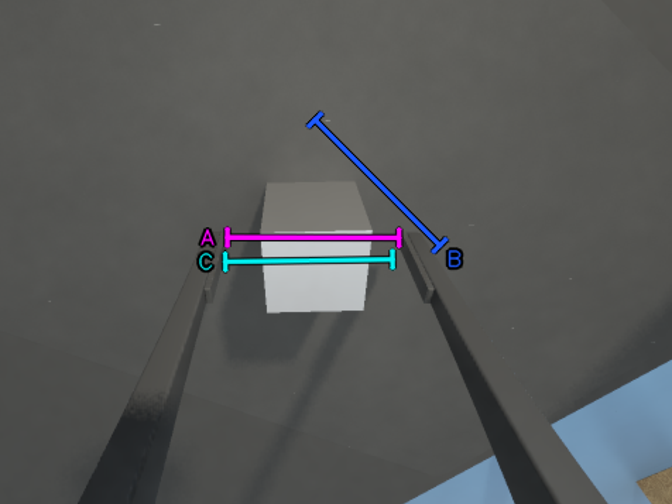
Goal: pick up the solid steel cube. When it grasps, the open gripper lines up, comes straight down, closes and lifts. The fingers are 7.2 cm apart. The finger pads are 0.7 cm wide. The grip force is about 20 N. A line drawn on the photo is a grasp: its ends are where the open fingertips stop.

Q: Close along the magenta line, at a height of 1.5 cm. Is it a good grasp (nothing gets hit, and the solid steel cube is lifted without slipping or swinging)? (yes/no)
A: yes
